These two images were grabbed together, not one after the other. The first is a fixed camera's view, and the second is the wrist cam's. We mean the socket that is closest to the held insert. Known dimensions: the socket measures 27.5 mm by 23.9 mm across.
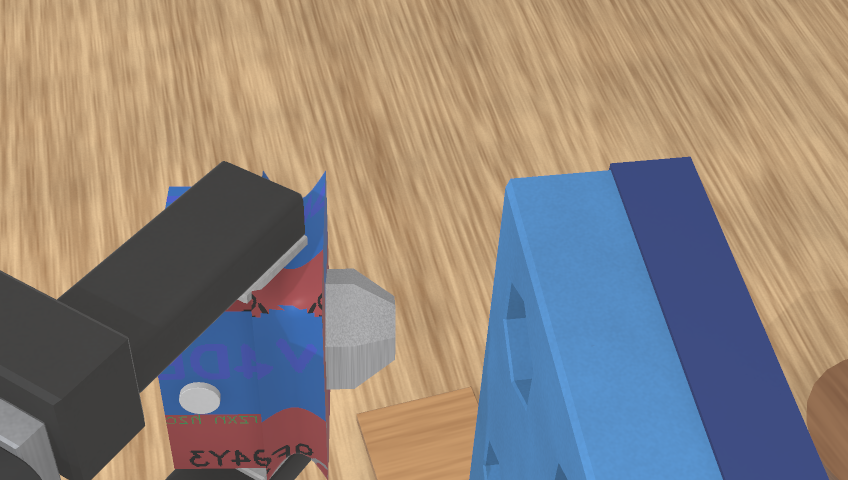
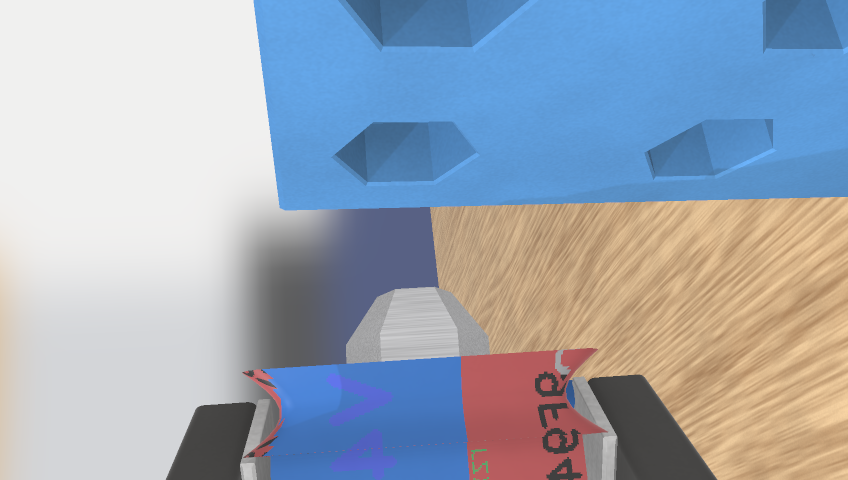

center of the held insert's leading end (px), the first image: [394, 327]
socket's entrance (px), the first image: [517, 343]
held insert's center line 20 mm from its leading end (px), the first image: [301, 328]
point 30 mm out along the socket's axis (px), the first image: [378, 358]
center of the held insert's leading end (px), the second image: [414, 294]
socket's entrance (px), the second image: [406, 156]
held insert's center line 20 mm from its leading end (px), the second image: [421, 402]
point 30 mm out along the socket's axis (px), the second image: [419, 304]
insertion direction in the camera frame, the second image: [-0.08, -0.92, 0.38]
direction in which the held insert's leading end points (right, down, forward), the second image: [-0.07, -0.96, 0.27]
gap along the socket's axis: 25 mm
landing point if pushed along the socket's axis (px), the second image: [404, 175]
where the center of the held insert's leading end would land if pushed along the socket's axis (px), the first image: [509, 316]
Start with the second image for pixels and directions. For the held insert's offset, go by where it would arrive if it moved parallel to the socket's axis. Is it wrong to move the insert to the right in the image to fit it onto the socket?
No
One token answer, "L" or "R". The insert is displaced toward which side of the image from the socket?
L
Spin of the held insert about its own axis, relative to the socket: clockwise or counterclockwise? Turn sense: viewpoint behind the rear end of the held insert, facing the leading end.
counterclockwise
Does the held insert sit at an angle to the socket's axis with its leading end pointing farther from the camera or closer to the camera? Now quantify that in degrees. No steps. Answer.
7° closer
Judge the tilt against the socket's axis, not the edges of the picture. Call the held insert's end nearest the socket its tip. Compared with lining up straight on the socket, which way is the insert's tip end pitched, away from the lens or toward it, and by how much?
Toward the lens, 7°
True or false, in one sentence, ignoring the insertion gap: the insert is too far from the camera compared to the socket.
True, it is too far from the camera.
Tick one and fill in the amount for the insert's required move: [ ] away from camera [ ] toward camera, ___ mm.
Toward camera, 8 mm
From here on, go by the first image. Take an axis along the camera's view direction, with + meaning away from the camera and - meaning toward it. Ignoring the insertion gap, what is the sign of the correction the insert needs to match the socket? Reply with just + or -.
-
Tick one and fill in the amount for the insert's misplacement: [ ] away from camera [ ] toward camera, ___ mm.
Away from camera, 5 mm
